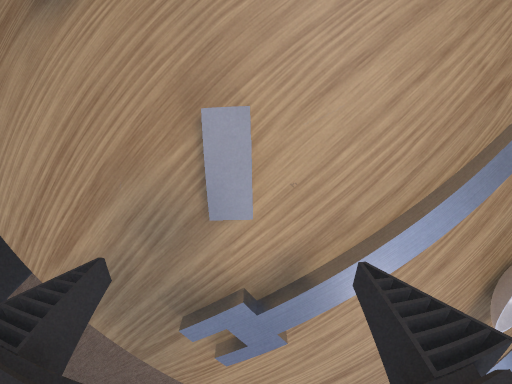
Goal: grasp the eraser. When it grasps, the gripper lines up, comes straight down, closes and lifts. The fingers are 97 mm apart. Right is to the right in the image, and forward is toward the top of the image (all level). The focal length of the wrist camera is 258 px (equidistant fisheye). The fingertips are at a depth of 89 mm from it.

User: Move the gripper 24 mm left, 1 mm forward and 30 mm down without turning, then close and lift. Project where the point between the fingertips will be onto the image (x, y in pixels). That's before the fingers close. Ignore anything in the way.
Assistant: (180, 234)

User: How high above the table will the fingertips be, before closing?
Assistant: 22 mm

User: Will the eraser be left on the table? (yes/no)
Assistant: yes
